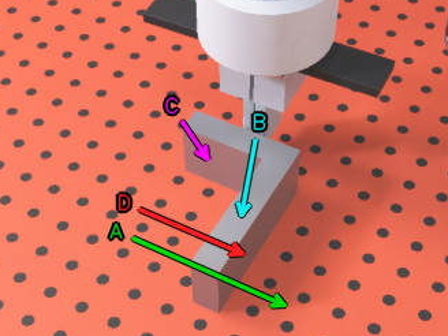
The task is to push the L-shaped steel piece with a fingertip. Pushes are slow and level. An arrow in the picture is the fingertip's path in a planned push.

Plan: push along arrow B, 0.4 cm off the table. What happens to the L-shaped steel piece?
It slides along with almost no turn.
